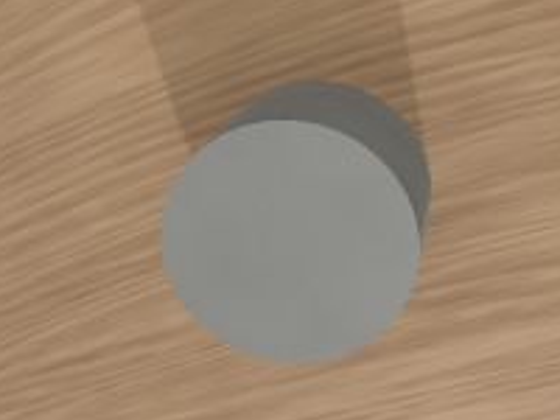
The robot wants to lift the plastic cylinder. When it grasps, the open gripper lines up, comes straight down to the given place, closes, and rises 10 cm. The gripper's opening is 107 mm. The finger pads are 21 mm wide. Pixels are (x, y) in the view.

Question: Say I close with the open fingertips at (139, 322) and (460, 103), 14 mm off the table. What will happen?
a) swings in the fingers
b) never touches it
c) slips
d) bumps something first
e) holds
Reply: e
